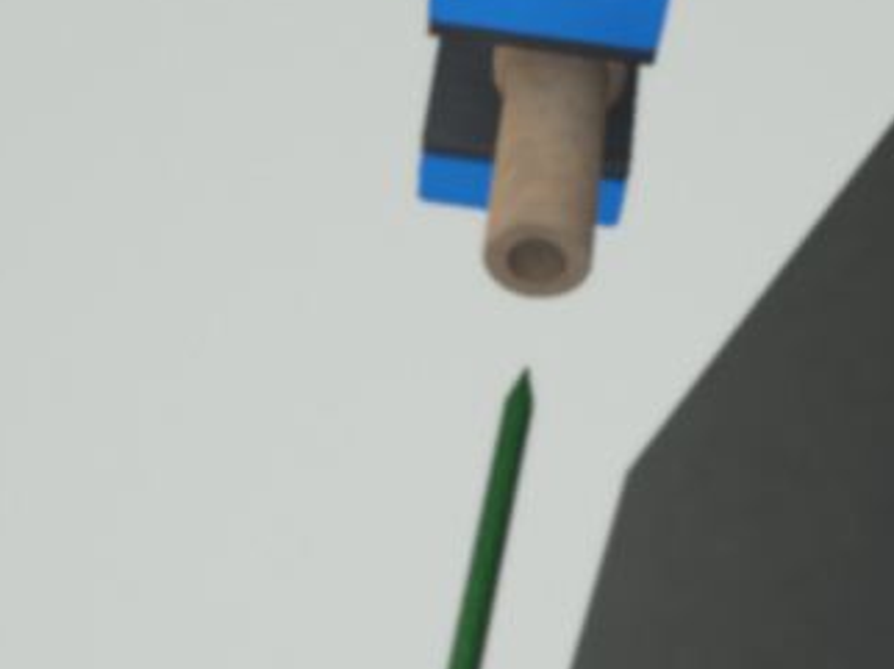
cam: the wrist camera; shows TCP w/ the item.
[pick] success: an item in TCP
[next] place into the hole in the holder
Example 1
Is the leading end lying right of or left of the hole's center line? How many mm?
0.2 mm right
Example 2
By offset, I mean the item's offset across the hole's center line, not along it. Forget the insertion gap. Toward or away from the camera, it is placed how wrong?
Too much toward the camera
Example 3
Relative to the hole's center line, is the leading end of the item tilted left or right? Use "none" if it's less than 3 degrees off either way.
Right
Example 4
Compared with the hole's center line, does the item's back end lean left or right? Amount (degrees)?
3.9 degrees left
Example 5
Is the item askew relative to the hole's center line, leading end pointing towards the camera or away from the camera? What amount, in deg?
2.6 degrees towards
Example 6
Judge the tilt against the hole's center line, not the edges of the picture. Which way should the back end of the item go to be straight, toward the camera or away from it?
Toward the camera, by 2.6°.
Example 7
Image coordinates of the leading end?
(526, 367)
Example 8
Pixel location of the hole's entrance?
(536, 261)
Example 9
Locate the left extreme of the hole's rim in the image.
(506, 258)
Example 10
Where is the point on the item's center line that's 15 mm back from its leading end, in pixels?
(492, 534)
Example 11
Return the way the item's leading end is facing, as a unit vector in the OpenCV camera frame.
[0.18, -0.84, 0.51]
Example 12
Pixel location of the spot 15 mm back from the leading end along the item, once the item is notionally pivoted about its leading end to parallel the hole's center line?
(507, 531)
